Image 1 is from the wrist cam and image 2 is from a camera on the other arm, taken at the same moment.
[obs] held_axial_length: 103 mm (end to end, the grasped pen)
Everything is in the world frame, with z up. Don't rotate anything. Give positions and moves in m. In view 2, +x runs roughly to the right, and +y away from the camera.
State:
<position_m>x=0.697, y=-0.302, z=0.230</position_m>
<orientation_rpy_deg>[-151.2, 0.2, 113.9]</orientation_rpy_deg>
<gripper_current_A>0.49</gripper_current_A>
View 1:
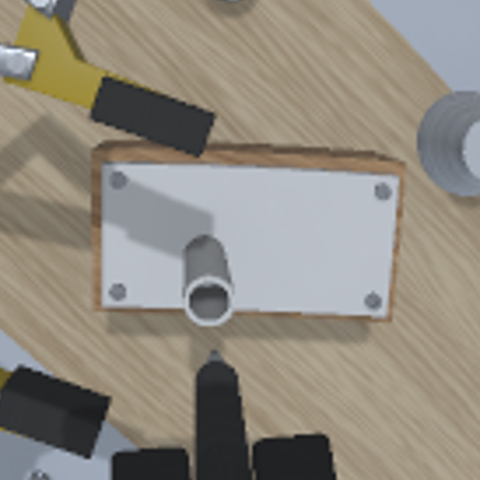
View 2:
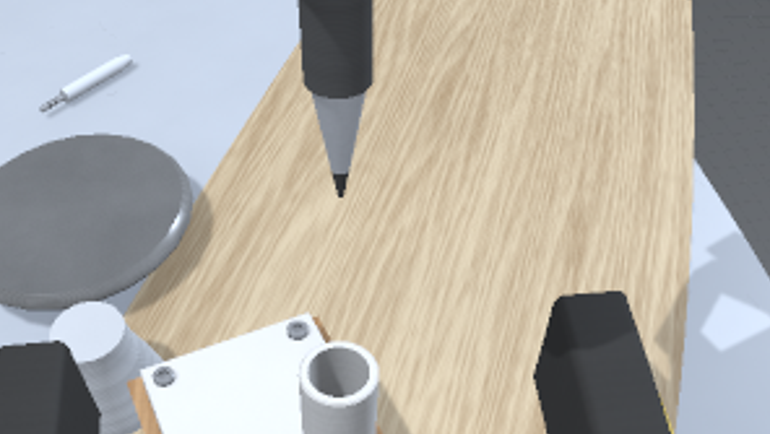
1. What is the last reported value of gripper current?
0.49 A

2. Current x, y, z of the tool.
x=0.697, y=-0.302, z=0.230

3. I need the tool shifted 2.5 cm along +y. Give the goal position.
x=0.697, y=-0.277, z=0.230
